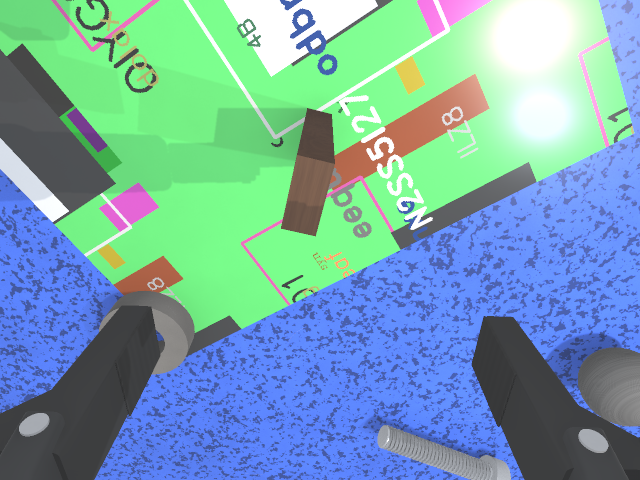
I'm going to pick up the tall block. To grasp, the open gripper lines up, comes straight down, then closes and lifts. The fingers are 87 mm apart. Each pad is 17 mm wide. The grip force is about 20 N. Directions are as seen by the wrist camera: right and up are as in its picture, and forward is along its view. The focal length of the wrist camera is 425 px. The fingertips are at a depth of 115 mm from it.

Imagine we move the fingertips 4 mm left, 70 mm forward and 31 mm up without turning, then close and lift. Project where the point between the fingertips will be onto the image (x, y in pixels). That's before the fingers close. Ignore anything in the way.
(309, 228)

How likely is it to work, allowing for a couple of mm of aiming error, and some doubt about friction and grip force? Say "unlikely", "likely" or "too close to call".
too close to call

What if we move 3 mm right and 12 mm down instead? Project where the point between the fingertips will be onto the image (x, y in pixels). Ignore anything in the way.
(328, 381)

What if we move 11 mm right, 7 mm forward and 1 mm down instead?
(356, 334)

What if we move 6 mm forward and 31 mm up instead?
(316, 221)
